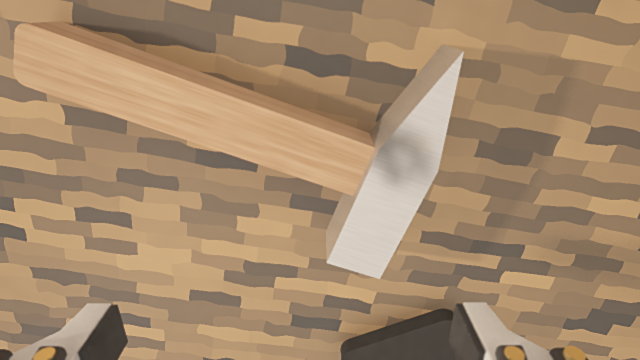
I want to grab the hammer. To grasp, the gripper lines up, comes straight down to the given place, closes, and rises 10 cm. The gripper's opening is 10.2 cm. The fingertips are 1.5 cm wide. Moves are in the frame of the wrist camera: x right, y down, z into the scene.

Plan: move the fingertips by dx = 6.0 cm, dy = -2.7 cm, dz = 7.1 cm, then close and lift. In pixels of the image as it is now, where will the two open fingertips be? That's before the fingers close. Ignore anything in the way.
[318, 214] and [523, 214]

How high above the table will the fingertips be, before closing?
0.8 cm

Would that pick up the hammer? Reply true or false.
true

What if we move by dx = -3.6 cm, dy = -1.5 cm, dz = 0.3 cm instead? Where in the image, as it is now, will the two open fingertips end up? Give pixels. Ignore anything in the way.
[17, 273] and [336, 272]

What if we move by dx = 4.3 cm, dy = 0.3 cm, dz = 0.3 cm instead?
[264, 327] and [585, 326]

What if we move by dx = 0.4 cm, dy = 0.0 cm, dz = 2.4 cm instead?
[165, 299] and [439, 299]

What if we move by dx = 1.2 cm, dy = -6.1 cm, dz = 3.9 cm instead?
[201, 139] and [448, 138]

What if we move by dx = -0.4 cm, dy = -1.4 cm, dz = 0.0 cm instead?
[111, 278] and [439, 277]

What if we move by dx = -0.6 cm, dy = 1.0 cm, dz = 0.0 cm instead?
[103, 354] and [430, 353]
